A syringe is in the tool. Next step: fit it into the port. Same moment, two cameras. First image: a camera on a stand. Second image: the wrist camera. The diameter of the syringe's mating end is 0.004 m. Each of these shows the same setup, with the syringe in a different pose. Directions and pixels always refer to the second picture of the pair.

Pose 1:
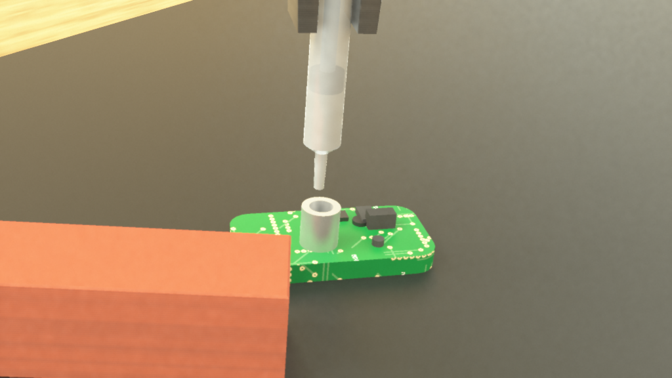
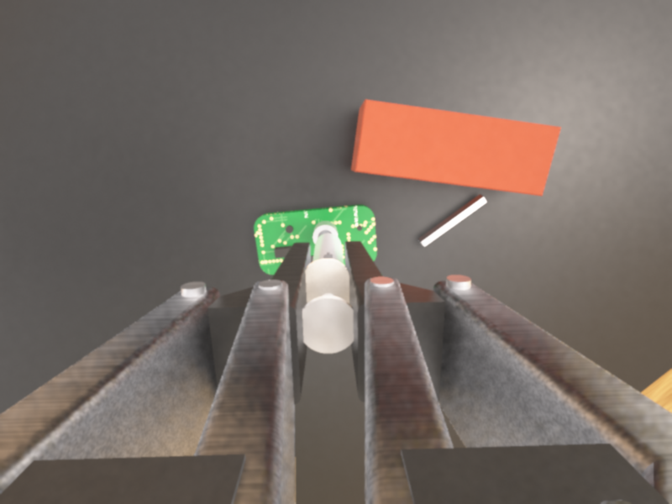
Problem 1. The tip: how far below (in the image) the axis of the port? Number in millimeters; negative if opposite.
-1.0

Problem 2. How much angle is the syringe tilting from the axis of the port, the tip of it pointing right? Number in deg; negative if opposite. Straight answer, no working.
0.0

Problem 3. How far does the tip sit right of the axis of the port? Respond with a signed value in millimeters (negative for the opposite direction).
1.5

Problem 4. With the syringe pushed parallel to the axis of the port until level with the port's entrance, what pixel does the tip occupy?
(328, 235)

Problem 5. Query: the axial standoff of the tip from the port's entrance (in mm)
7.5 mm

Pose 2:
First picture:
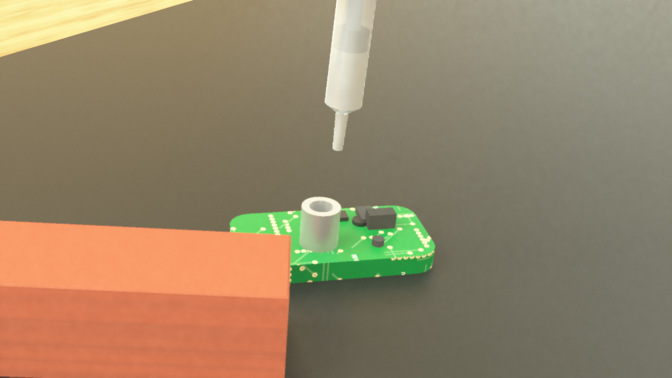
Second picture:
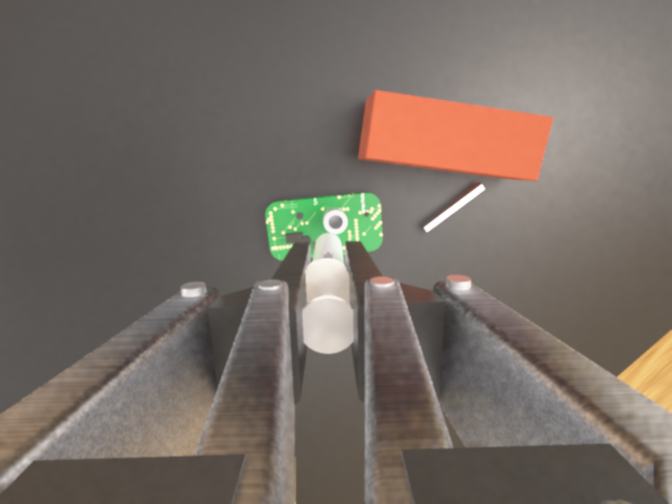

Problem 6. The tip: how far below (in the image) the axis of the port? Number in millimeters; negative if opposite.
5.2

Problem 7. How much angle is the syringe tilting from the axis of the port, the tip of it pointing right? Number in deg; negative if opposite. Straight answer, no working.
2.5

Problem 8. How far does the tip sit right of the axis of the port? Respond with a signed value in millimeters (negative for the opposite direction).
-4.8

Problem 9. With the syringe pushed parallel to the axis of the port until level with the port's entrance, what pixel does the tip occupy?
(326, 231)

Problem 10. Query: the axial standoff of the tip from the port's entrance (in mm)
18.2 mm

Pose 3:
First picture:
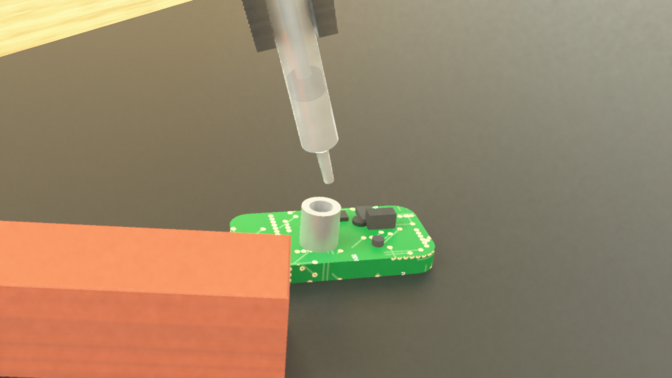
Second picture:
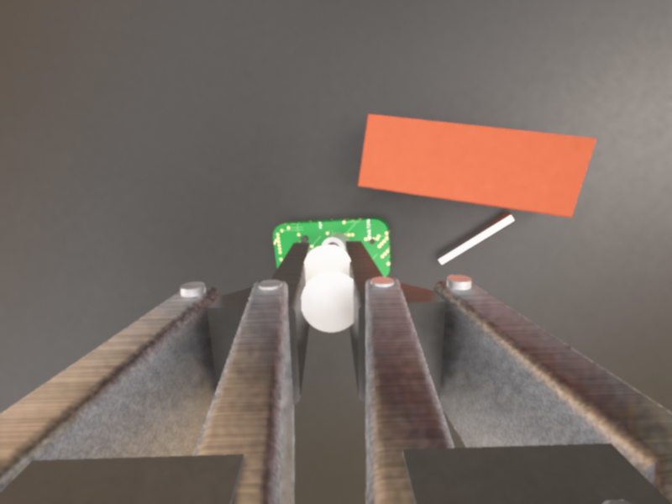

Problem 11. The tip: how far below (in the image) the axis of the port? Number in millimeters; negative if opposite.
0.2

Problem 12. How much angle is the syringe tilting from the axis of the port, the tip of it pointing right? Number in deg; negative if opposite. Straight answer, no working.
-15.9

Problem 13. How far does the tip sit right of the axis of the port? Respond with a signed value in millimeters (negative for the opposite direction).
-1.9

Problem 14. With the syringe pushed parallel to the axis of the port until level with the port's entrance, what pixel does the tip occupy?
(329, 249)

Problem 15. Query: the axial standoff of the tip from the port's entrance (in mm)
9.3 mm
